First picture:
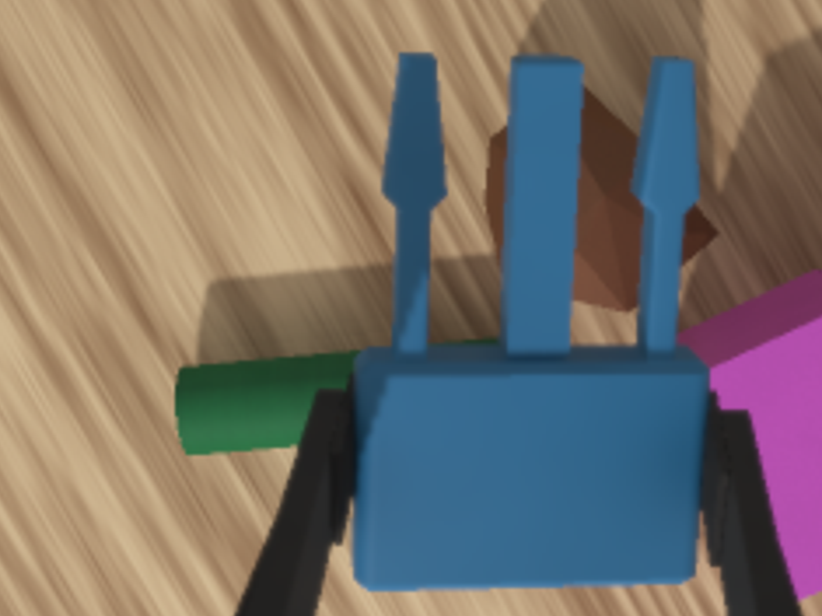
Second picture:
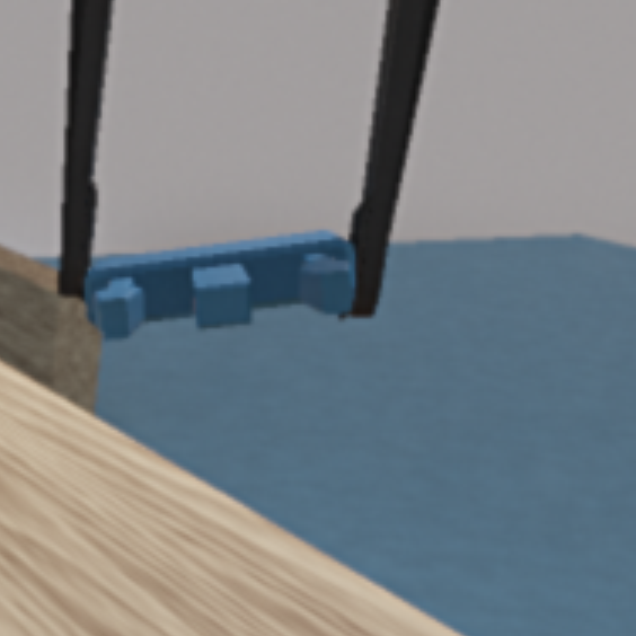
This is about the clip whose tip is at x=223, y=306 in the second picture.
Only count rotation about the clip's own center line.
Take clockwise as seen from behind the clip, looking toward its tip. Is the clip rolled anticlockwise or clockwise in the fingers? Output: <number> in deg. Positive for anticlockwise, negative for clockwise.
-11

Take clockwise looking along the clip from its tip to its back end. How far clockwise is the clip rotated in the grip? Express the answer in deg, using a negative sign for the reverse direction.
-11

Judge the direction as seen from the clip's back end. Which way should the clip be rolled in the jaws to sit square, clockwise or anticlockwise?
Anticlockwise
